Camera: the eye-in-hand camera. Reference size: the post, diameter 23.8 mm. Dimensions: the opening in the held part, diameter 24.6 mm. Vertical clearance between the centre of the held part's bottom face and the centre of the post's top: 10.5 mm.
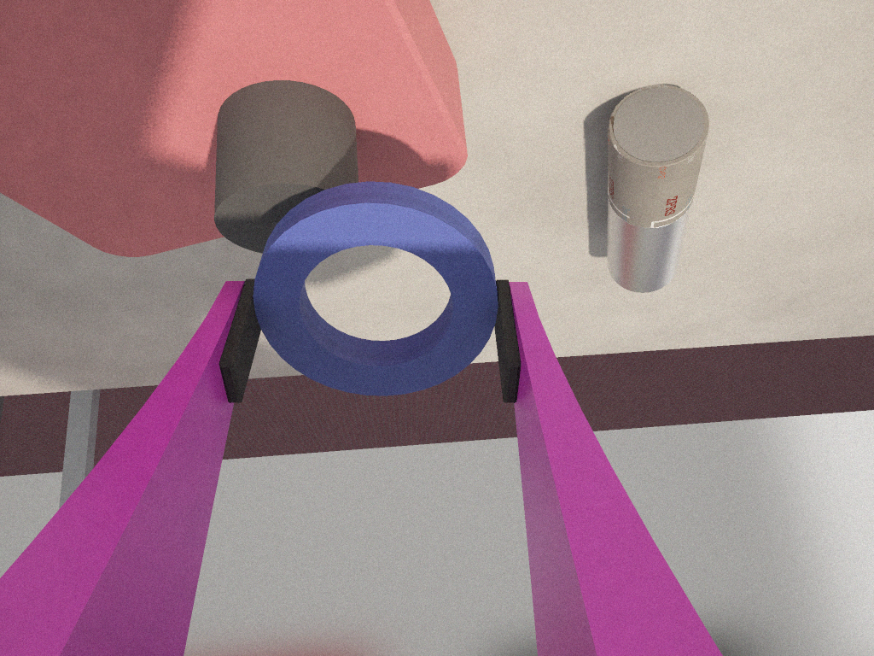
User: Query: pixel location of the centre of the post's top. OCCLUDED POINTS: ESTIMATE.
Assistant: x=288, y=223
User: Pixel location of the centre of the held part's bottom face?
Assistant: x=378, y=285
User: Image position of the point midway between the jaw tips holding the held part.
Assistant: x=378, y=297
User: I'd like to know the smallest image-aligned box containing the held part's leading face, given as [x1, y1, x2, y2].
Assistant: [261, 180, 494, 370]
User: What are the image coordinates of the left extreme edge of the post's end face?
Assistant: x=215, y=224
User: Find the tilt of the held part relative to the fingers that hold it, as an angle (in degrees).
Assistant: 0°
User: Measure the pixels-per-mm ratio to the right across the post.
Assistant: 6.1
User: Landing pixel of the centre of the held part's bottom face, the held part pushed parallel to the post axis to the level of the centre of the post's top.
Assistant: x=375, y=229
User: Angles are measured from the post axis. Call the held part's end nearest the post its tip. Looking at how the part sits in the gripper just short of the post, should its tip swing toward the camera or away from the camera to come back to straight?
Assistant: Its tip should swing 28° toward the camera.
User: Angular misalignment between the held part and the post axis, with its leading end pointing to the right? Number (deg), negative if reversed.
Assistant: 7
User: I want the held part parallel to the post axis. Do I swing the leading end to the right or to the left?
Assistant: Left
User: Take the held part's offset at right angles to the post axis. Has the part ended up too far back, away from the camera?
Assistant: Yes
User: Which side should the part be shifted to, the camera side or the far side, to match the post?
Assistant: The camera side, 3 mm.
